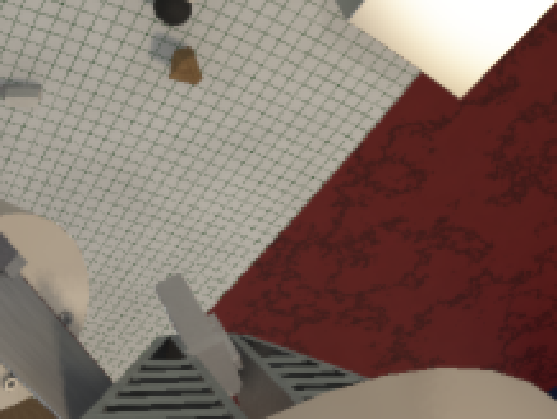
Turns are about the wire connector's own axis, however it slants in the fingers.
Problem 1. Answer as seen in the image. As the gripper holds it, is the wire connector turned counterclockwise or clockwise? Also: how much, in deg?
Counterclockwise, 29°
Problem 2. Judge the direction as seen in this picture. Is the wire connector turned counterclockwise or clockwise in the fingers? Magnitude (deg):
Counterclockwise, 29°
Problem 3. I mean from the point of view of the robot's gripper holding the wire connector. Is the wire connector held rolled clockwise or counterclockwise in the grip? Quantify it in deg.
Counterclockwise, 29°
